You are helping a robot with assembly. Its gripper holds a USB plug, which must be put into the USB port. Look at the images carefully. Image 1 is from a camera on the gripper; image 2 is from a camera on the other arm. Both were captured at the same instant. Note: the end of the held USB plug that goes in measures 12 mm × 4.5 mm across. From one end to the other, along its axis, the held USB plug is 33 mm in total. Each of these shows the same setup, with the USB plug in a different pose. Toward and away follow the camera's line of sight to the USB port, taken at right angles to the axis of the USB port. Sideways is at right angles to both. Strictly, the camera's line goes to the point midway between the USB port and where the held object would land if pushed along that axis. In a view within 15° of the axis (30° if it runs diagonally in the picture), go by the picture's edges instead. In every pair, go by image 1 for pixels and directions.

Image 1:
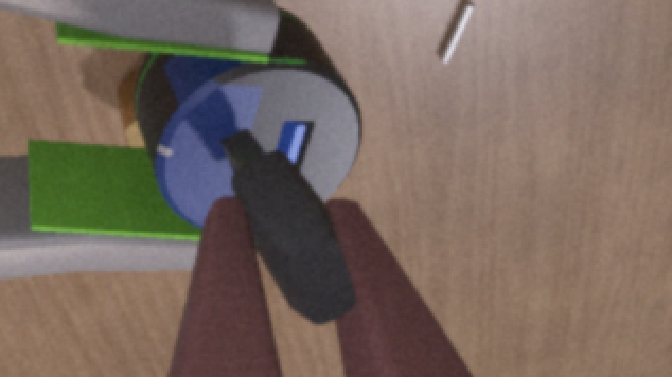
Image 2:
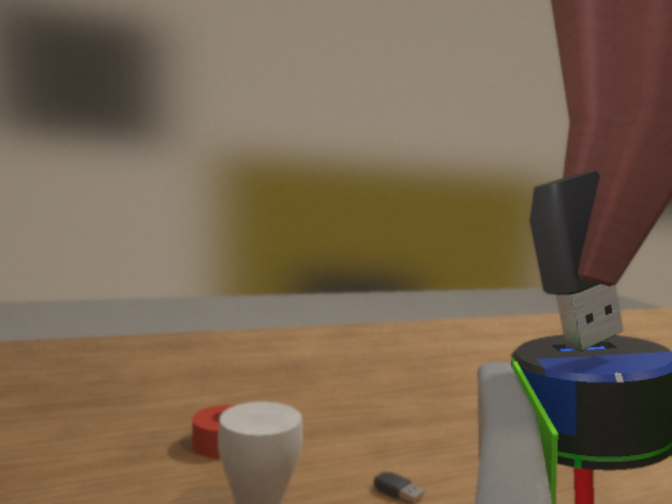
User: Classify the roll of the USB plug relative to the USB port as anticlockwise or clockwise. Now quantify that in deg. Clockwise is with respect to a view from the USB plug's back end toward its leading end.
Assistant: 29° anticlockwise

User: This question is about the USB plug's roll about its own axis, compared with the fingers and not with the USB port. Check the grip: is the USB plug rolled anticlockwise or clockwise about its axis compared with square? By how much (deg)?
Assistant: 29° anticlockwise

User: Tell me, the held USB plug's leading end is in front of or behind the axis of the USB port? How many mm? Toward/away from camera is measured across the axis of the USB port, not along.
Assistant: 5.2 mm in front

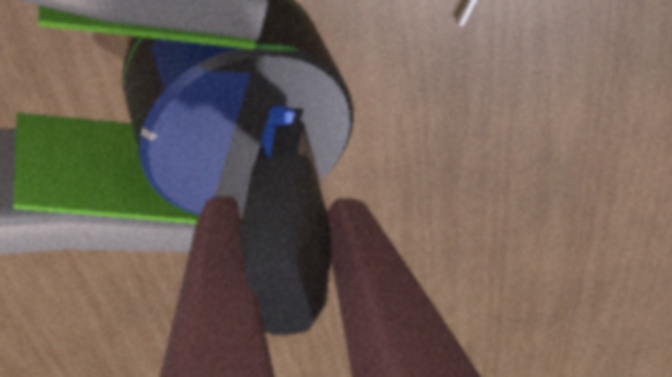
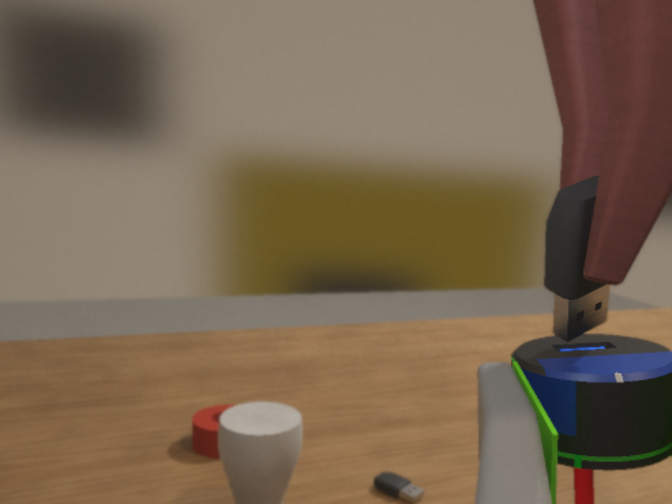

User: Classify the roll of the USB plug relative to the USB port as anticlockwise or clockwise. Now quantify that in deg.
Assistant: 29° anticlockwise

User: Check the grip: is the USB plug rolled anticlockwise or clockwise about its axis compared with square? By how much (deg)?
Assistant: 29° anticlockwise

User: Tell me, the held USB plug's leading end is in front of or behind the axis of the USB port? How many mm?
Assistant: 1.2 mm behind

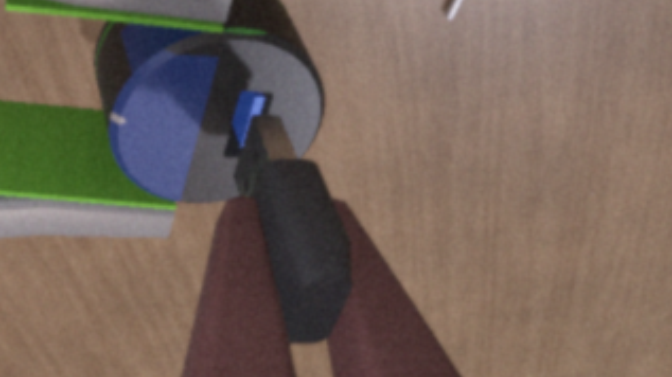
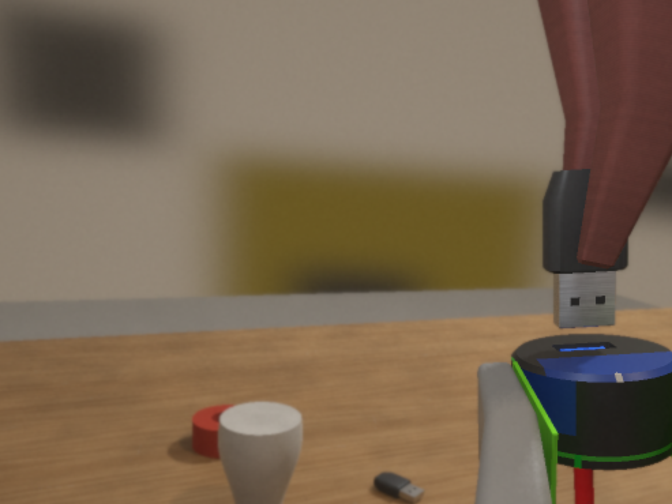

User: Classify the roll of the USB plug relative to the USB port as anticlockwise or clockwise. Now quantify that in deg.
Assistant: 0°

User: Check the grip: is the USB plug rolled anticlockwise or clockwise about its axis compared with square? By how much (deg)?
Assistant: 0°

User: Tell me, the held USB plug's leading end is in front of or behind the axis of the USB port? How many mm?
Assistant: 0.0 mm

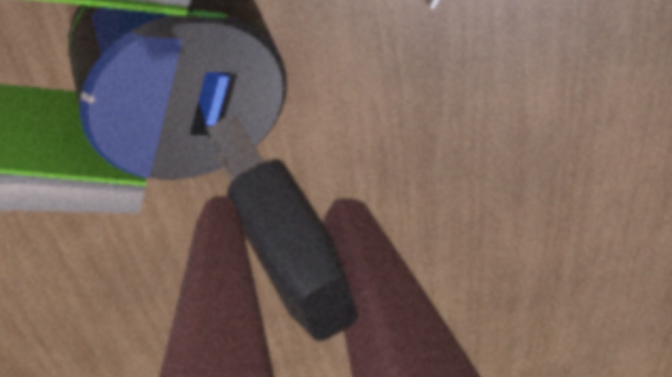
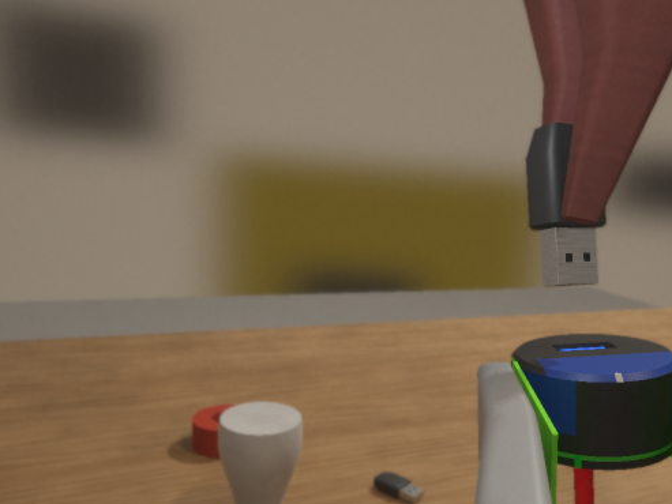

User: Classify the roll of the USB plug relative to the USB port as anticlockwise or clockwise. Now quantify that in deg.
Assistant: 31° anticlockwise

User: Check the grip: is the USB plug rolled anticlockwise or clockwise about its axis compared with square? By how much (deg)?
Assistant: 31° anticlockwise

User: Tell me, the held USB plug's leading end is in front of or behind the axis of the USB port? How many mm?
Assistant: 3.4 mm in front

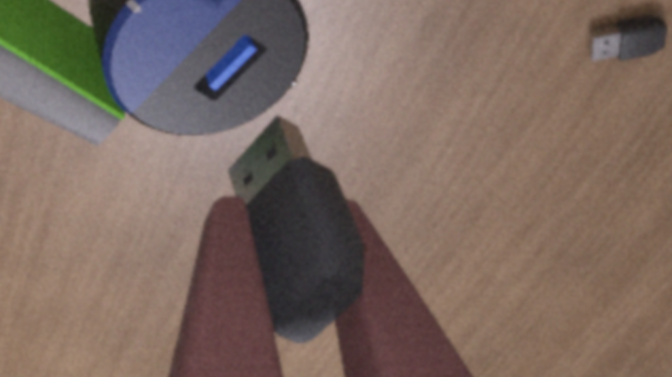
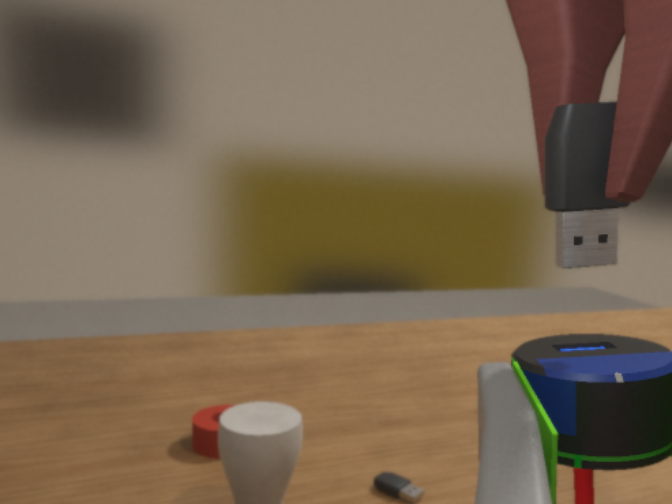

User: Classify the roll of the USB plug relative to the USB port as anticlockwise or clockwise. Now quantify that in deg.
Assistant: 5° anticlockwise

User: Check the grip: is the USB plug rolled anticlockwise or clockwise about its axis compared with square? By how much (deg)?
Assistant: 25° clockwise

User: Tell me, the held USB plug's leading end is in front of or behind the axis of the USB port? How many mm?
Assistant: 2.2 mm behind

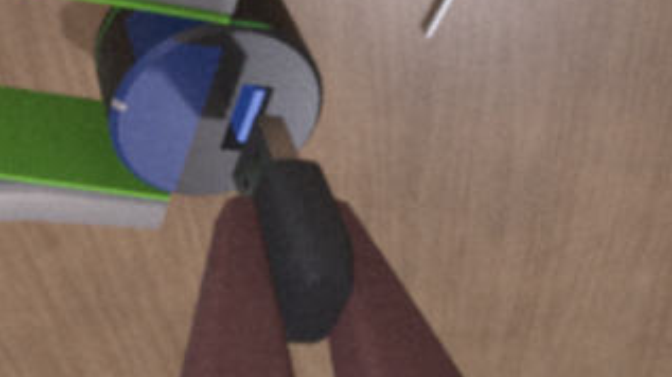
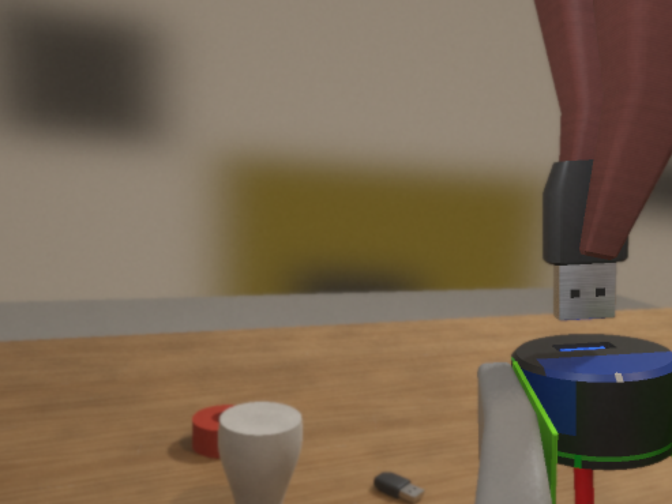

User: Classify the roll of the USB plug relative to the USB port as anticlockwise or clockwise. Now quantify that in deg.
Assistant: 0°

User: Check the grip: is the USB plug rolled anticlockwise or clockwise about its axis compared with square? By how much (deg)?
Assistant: 4° clockwise

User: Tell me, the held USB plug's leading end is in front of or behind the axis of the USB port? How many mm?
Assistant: 0.2 mm in front
